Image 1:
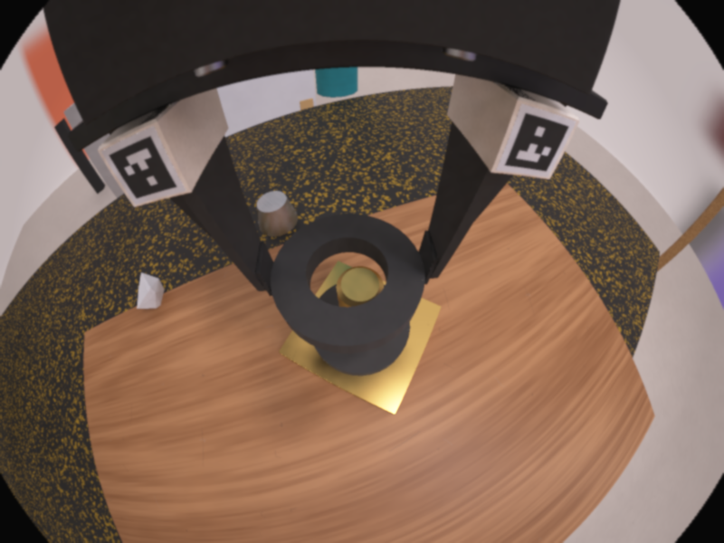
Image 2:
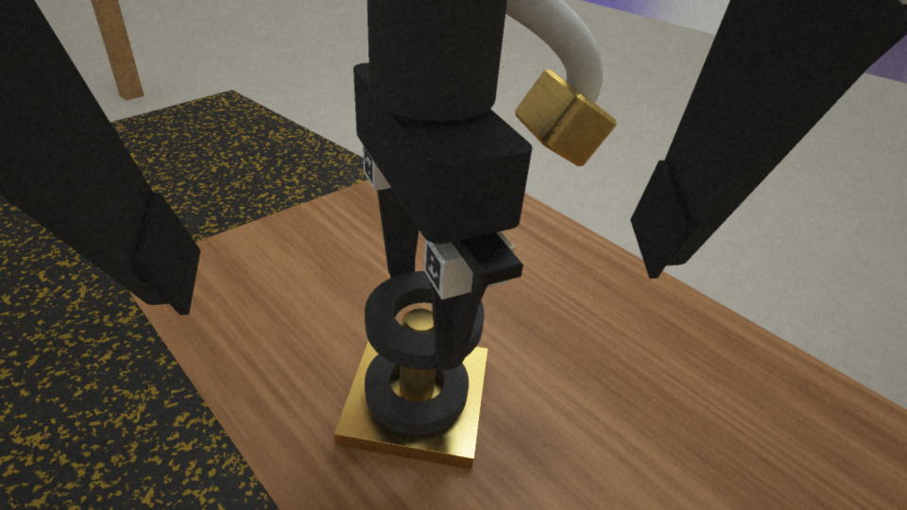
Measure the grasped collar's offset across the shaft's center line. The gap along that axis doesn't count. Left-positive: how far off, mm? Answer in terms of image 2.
-1.7 mm
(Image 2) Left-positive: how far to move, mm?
1.7 mm
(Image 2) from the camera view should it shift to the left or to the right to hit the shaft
to the left
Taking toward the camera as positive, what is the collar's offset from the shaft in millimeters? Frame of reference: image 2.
4.5 mm
